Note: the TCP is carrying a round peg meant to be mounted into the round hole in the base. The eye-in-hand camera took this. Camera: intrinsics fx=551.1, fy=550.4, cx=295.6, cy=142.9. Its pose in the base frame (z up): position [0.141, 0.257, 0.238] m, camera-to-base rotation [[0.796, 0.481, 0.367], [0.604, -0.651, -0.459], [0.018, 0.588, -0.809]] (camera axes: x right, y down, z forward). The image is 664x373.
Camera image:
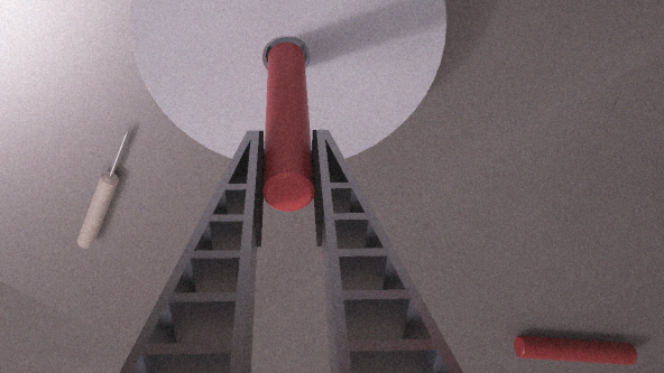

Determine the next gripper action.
It's lined up and straight, so slide it straight in.
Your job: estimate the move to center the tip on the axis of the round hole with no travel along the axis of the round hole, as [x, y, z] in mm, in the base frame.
[0.1, -0.1, 0.0]
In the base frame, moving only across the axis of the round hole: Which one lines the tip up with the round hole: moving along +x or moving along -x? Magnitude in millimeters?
+x, 0.1 mm
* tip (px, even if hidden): (286, 57)
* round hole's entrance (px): (286, 57)
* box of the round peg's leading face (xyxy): [270, 43, 301, 71]
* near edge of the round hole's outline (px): (286, 38)
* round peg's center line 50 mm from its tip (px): (287, 125)
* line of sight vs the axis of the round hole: 27.1°
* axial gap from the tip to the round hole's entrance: 0.2 mm
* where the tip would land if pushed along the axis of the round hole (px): (286, 57)
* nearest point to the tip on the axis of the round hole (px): (286, 57)
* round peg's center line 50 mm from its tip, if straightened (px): (286, 124)
